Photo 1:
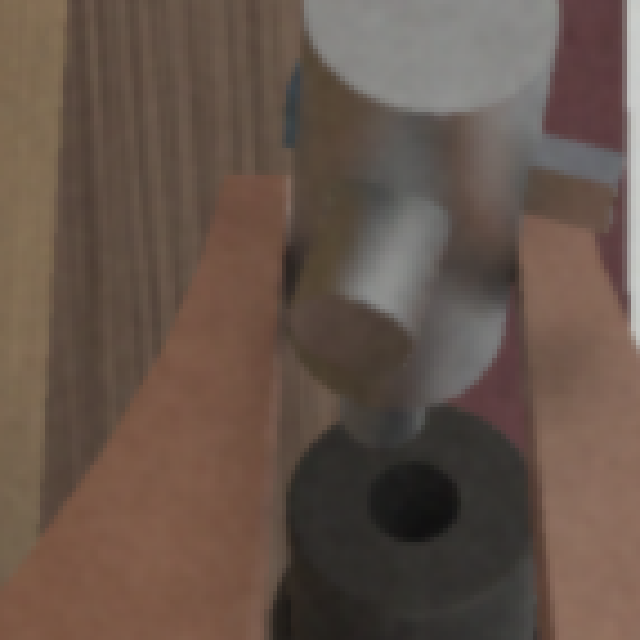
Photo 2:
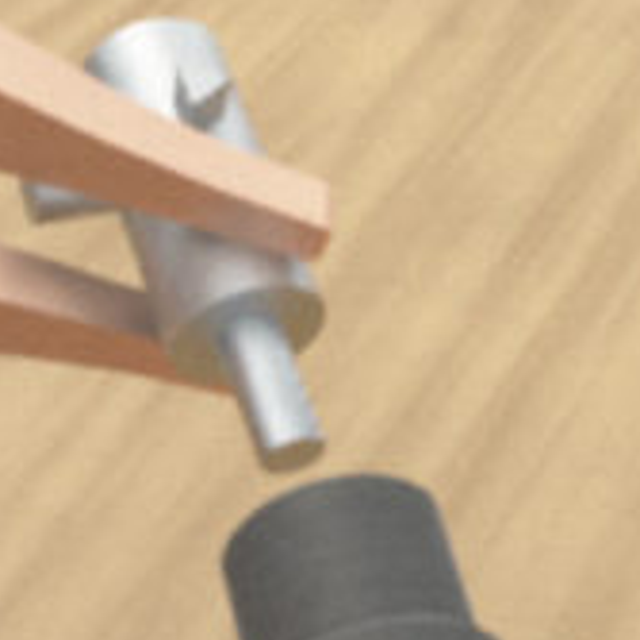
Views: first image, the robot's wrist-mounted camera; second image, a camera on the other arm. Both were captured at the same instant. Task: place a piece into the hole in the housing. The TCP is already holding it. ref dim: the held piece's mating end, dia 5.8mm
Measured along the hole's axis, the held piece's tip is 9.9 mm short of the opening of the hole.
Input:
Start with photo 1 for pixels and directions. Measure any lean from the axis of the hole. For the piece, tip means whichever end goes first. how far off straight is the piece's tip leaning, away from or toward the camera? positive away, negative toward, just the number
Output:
+7°
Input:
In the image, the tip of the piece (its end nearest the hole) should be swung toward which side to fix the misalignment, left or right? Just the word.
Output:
right
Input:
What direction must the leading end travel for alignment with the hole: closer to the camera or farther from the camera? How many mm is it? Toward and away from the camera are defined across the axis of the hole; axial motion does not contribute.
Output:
closer, 0.1 mm
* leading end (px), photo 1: [381, 411]
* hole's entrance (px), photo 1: [413, 501]
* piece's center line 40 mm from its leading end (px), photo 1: [428, 39]
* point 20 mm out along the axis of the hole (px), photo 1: [415, 314]
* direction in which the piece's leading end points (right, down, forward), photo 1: [-0.07, 0.71, 0.70]
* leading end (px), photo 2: [293, 456]
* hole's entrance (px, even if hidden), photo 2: [330, 538]
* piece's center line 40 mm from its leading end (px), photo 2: [158, 93]
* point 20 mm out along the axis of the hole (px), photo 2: [274, 345]
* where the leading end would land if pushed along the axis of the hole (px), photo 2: [321, 555]
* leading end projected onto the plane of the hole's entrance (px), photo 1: [381, 500]
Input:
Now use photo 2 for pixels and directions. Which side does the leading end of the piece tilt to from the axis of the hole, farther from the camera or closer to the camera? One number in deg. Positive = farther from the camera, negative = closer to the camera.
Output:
7
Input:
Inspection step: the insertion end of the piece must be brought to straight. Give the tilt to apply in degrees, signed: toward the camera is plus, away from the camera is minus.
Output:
7°
